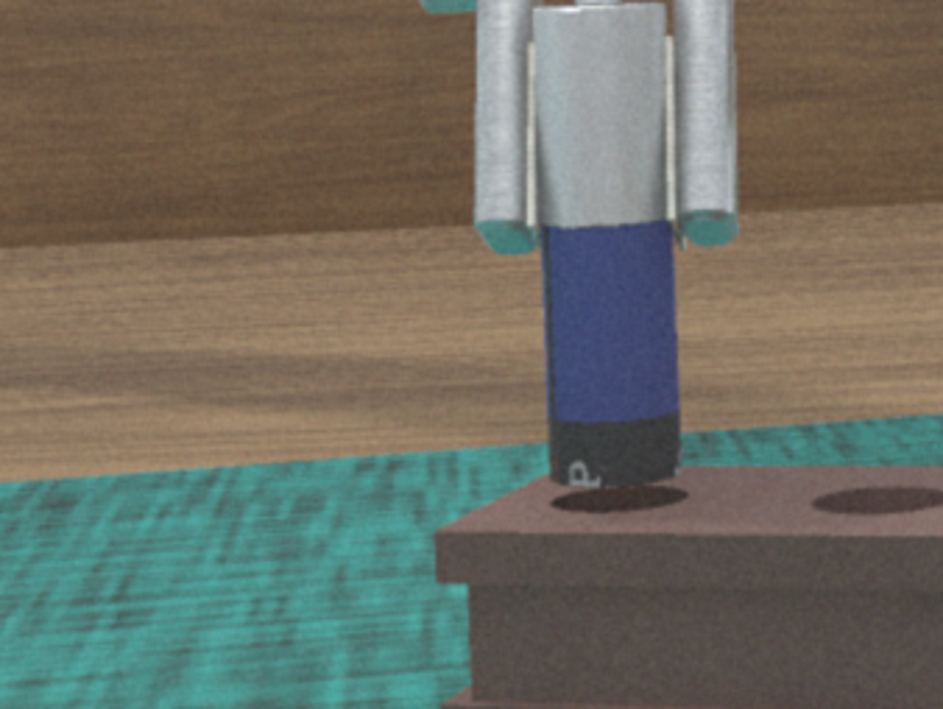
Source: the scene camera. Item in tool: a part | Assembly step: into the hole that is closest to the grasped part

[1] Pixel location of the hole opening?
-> (619, 498)
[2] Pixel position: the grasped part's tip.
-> (616, 476)
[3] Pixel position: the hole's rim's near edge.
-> (620, 512)
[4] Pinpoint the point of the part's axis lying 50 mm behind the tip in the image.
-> (602, 113)
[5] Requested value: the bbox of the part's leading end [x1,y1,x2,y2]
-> [549, 464, 682, 489]
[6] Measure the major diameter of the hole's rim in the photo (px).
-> 139 px
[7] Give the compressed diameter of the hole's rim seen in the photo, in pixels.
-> 26 px
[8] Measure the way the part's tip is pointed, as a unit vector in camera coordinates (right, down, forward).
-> [0.04, 1.00, -0.04]
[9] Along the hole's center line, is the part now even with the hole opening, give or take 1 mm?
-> no
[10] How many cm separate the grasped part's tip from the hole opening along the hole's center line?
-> 0.31 cm
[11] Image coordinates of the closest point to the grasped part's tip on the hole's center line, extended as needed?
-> (618, 476)
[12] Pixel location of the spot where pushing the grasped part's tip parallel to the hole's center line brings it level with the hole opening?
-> (617, 499)
